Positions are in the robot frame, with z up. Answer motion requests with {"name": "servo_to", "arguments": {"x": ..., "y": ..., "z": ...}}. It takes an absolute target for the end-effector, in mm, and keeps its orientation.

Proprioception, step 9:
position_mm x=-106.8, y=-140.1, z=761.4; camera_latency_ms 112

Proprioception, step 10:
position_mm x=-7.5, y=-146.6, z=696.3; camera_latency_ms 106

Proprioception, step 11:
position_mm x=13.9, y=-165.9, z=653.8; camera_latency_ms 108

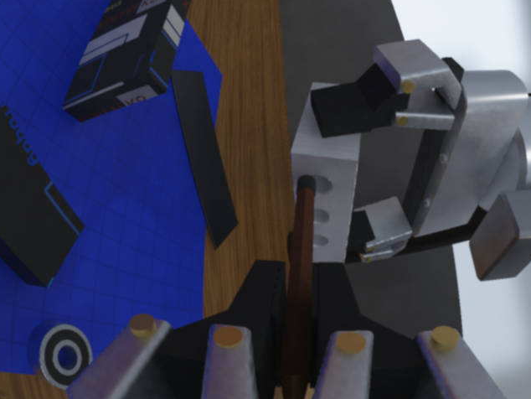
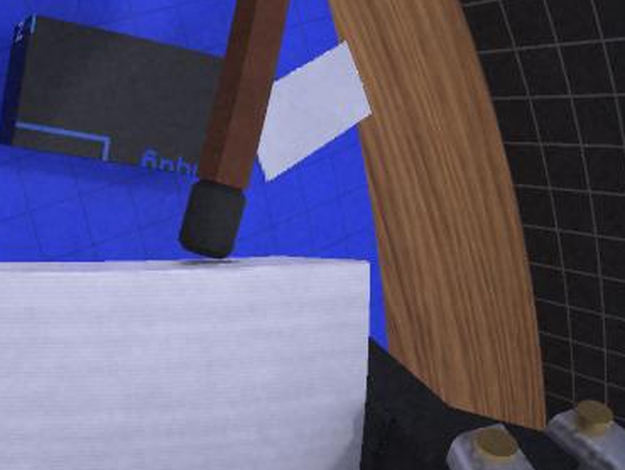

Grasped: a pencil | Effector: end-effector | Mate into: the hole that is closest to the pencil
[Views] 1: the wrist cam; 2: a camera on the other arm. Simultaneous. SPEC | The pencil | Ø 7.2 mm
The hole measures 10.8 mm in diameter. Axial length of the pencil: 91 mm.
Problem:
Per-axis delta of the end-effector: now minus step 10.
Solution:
x=21.4, y=-19.3, z=-42.5
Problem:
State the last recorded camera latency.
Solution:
108 ms
